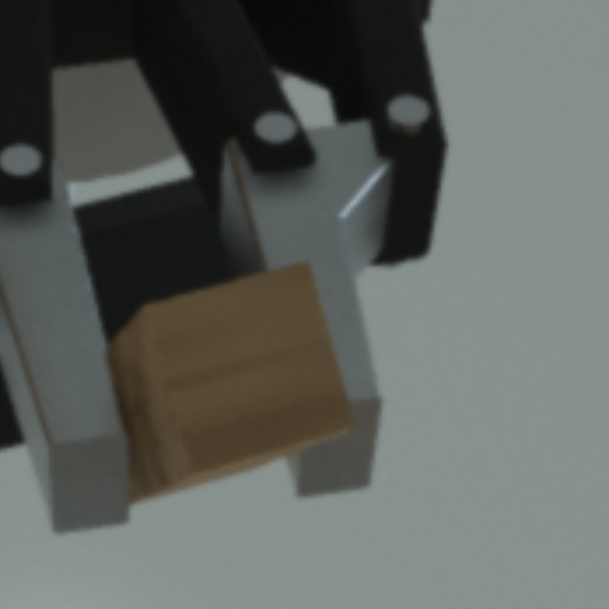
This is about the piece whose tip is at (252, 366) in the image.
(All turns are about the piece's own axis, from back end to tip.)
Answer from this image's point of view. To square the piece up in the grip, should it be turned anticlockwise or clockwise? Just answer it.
Clockwise
